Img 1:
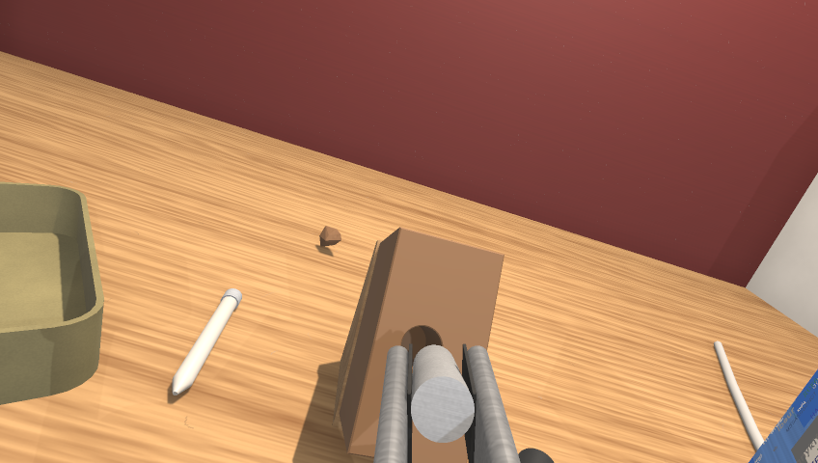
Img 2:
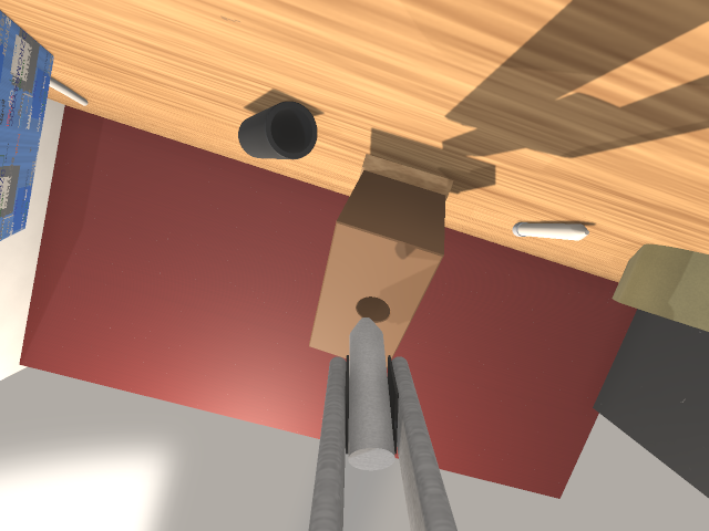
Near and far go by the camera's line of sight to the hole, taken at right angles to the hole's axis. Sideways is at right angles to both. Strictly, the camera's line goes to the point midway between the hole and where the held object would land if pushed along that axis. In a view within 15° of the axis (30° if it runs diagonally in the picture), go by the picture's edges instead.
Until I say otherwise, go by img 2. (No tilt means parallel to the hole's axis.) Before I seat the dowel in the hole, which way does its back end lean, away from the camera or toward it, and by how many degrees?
Toward the camera, by 3.7 degrees.
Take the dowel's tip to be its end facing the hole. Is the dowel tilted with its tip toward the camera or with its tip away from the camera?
It's tilted 3.7° with its tip away from the camera.
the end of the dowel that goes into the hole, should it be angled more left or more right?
right
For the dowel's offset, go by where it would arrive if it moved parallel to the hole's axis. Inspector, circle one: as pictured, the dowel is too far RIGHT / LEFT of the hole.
Left
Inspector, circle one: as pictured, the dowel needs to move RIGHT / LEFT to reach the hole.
Right
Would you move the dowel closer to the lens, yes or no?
No
